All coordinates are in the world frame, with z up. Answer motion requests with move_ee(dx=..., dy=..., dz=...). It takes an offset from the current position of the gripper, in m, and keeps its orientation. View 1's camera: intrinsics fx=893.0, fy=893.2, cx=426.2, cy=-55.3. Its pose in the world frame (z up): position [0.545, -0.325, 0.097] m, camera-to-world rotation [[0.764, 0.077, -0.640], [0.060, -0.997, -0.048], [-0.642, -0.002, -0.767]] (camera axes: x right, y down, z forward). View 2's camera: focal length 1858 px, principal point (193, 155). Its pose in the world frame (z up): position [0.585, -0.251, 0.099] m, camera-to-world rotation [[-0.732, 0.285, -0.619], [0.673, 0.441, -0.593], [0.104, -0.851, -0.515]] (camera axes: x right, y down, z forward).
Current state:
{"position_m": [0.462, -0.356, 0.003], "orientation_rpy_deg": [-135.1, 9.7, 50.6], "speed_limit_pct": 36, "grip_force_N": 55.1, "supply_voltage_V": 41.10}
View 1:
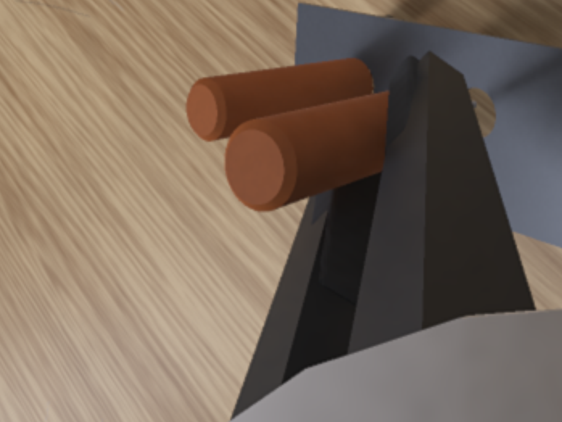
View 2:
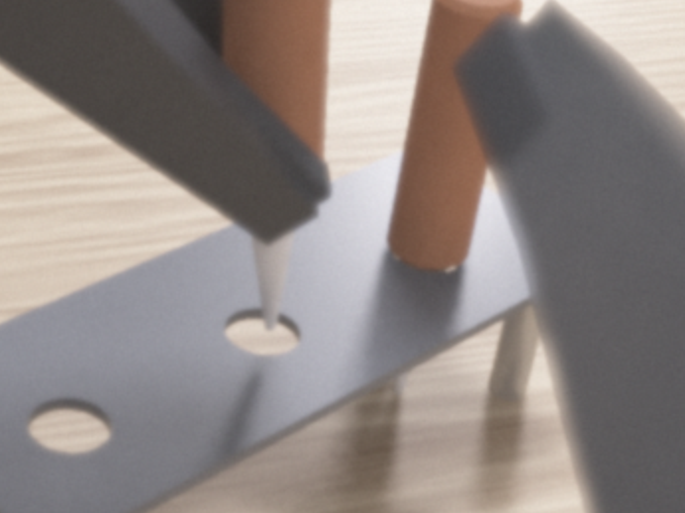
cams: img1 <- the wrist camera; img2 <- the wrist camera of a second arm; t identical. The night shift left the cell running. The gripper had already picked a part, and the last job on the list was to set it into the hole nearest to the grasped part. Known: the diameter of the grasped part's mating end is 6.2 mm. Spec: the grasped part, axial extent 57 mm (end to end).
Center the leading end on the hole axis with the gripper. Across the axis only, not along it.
move_ee(dx=-0.001, dy=-0.002, dz=0.000)
